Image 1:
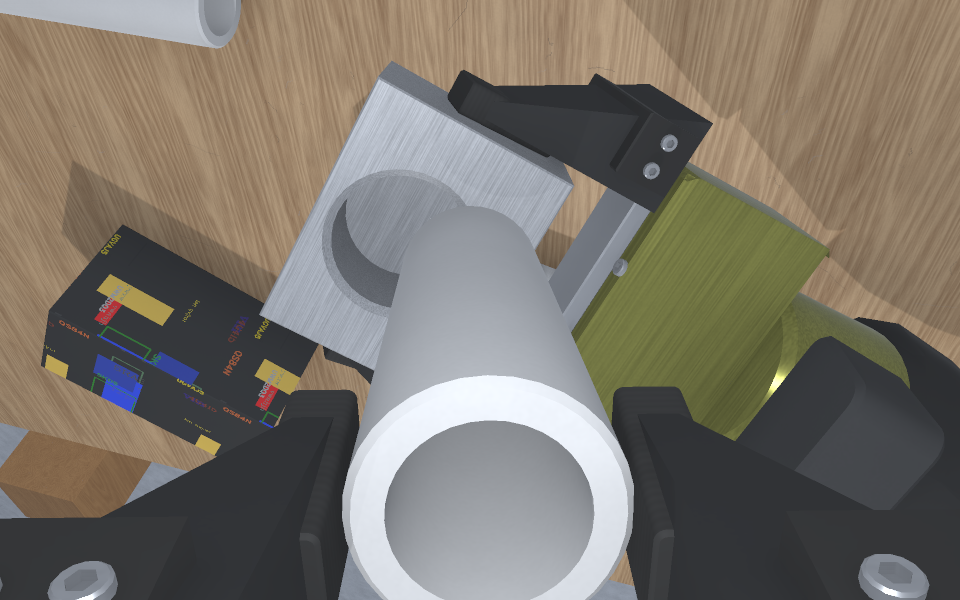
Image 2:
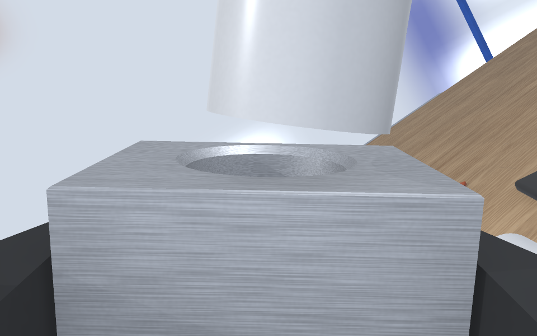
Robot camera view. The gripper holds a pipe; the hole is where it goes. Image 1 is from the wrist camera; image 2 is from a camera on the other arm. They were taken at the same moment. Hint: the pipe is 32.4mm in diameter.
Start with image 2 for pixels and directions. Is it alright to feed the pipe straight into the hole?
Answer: No. Swing the pipe's tail end 6° to the left and 2° nearer to the camera, pivoting on its tip. Shift the pipe 5.9 mm to the left and 16.6 mm further from the camera. Then guide it straight in.
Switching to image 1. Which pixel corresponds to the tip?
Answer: x=470, y=273
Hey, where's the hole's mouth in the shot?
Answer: x=400, y=246
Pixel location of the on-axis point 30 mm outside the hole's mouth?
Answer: x=389, y=290
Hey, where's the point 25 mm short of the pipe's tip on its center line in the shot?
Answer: x=472, y=301
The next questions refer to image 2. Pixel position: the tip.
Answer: x=297, y=120
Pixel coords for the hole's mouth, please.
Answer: x=266, y=158
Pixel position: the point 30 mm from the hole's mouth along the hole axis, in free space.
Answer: x=269, y=13
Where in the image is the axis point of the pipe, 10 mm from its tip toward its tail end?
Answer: x=305, y=63
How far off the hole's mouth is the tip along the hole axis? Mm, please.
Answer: 9.8 mm
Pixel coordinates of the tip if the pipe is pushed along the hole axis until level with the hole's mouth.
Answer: x=295, y=174
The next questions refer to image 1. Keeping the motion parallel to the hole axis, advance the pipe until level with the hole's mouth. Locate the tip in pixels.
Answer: x=470, y=259
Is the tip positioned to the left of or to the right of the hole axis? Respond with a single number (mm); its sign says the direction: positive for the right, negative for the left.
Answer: 17.6
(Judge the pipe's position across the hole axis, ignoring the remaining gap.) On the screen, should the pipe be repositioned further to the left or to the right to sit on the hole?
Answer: It should be repositioned further to the left.
